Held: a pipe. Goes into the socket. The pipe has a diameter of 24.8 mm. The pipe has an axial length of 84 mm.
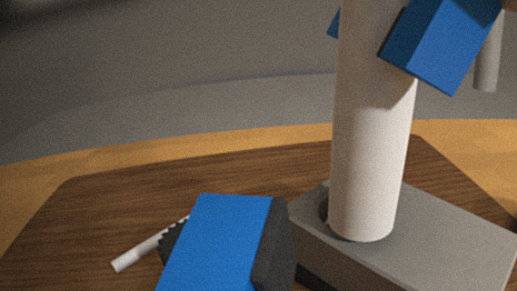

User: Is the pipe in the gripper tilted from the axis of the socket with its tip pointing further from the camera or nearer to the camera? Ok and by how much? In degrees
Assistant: nearer, 2°
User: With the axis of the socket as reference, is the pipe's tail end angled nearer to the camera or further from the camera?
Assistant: further
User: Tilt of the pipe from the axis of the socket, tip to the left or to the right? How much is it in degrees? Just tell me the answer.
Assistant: right, 1°
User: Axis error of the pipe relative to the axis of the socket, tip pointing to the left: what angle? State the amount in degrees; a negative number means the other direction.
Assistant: -1
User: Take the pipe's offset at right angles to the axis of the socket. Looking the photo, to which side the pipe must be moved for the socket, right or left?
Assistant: Left
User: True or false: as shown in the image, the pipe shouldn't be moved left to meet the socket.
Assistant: False
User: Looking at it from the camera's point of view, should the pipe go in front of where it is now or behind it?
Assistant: behind
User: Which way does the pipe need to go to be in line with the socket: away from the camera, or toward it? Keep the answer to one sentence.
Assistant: It needs to go away from the camera.
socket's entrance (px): (349, 207)
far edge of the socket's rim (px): (352, 190)
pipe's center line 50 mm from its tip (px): (375, 89)
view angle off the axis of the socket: 53°
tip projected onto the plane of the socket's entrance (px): (359, 225)
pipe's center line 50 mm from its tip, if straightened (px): (378, 91)
